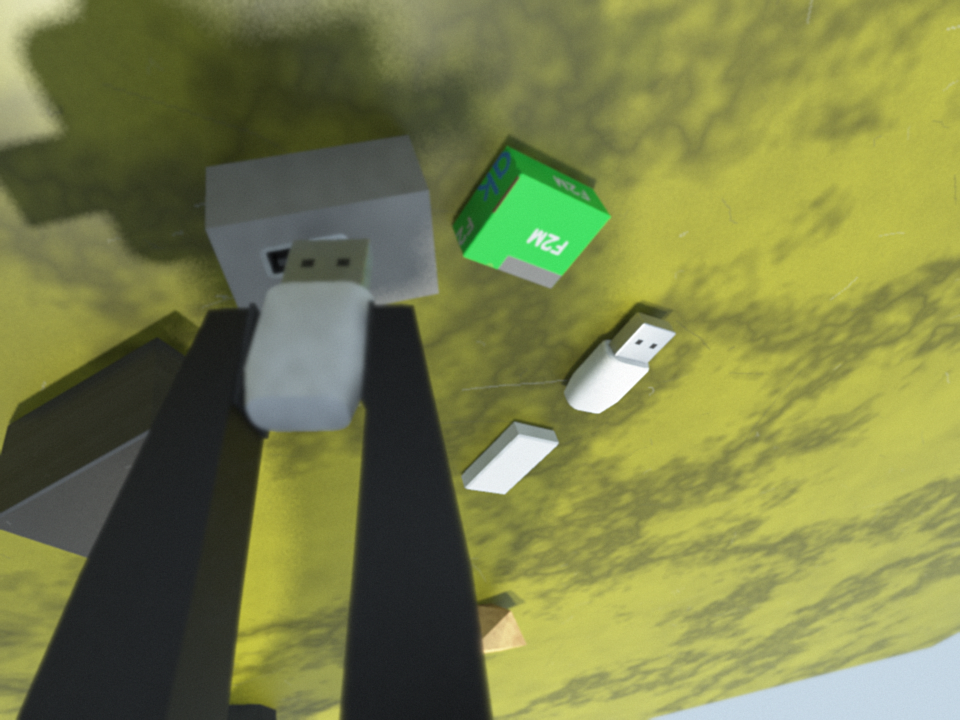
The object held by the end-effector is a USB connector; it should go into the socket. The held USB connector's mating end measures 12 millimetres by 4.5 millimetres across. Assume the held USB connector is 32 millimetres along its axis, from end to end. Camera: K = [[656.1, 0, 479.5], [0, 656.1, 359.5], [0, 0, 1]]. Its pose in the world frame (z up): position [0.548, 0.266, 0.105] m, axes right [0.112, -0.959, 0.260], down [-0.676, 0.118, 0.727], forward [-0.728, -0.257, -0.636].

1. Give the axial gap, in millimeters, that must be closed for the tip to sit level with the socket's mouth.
4 mm

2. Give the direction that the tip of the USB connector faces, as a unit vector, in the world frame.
[0.04, -0.25, -0.97]

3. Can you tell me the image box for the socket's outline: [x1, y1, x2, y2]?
[265, 238, 347, 274]

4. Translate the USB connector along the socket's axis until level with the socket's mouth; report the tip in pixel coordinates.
(330, 232)

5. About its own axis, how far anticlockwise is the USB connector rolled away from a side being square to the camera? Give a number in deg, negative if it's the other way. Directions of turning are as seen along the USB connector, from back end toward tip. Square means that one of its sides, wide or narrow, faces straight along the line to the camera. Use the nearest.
+20

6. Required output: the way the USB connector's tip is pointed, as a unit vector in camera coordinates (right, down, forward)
[-0.01, -0.76, 0.65]

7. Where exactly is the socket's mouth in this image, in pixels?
(307, 256)

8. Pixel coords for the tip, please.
(333, 249)

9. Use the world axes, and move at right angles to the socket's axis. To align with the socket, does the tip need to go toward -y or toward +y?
+y

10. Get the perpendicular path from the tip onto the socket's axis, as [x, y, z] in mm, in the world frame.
[-4.4, 4.0, 0.0]

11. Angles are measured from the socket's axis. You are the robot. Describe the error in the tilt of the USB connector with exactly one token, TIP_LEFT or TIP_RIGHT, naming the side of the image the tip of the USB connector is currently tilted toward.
TIP_RIGHT

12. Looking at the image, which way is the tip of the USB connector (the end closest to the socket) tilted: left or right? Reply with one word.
right

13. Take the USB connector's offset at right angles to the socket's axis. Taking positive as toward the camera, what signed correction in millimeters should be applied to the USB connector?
-4 mm

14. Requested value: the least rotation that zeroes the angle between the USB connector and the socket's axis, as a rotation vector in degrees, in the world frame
[14, 2, 0]

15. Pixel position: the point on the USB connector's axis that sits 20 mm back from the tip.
(313, 344)

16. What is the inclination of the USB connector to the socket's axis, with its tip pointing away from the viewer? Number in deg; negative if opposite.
-1

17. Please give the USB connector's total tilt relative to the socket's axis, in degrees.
15
